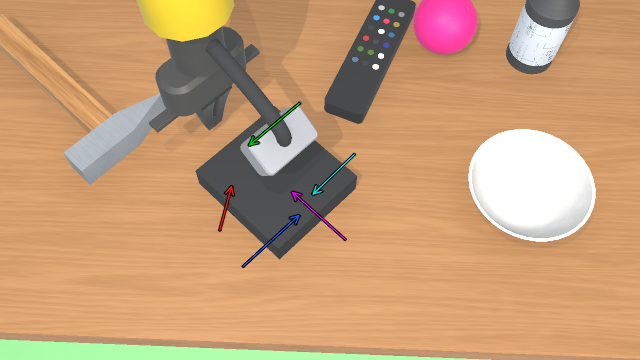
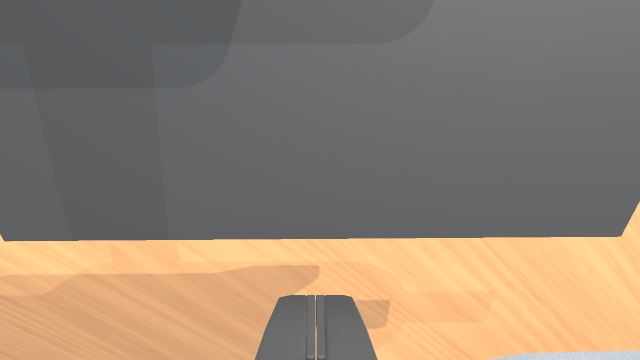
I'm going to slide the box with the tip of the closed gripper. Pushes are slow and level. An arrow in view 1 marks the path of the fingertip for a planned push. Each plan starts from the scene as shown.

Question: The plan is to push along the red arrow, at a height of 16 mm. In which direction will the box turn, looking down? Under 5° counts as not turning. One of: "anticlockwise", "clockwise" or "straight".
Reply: clockwise

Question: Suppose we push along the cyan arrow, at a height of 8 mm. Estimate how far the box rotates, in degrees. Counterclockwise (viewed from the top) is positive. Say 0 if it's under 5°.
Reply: -24

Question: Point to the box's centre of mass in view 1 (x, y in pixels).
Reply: (276, 179)
